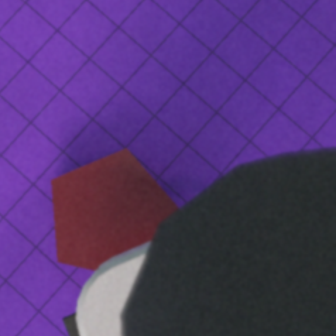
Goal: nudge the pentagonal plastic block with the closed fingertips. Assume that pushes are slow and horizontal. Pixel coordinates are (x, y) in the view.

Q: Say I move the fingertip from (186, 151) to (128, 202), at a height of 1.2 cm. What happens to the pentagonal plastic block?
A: It slides along with almost no turn.
